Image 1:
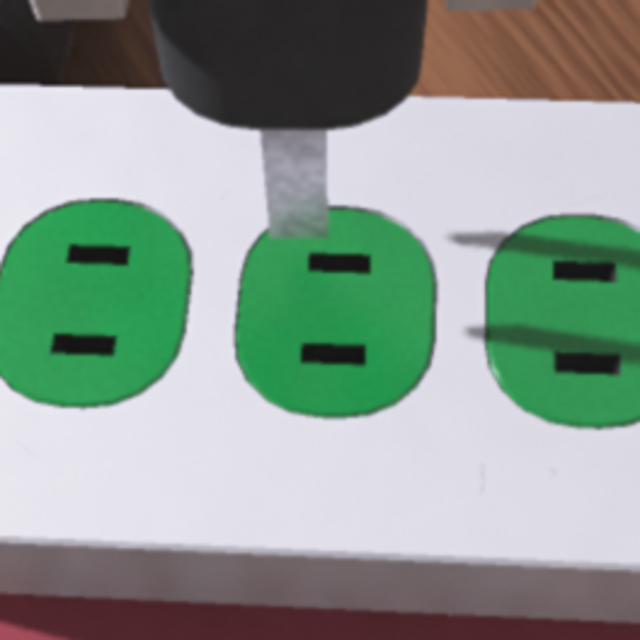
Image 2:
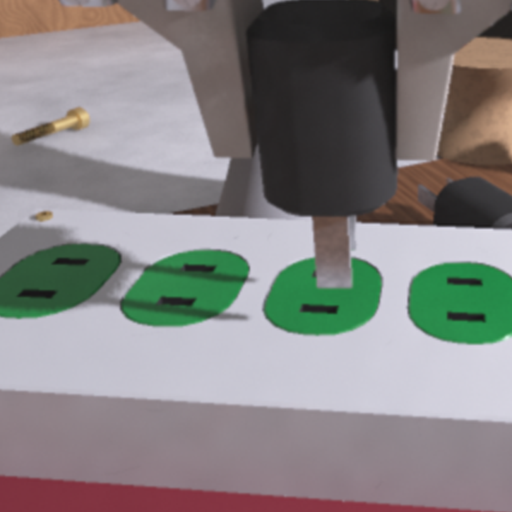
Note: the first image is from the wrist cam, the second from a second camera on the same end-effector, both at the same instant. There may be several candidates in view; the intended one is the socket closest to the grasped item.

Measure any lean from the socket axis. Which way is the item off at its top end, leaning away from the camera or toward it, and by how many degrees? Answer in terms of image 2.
Toward the camera, 3°
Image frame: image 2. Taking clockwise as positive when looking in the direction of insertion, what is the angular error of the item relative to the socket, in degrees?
-4°
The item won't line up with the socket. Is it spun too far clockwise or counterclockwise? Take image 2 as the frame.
It's spun 4° too far counterclockwise.
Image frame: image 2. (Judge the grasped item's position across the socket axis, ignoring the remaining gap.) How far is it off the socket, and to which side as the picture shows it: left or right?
2.8 mm to the right
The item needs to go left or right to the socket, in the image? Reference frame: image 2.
Left
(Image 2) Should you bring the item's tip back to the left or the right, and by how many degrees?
The left, 2°
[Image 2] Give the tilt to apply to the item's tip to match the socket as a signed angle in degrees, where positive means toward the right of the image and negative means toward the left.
-2°
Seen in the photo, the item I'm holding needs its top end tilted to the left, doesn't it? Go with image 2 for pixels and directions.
No
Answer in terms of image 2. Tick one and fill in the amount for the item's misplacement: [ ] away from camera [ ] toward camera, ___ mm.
Toward camera, 8.3 mm
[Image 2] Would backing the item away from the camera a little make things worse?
No
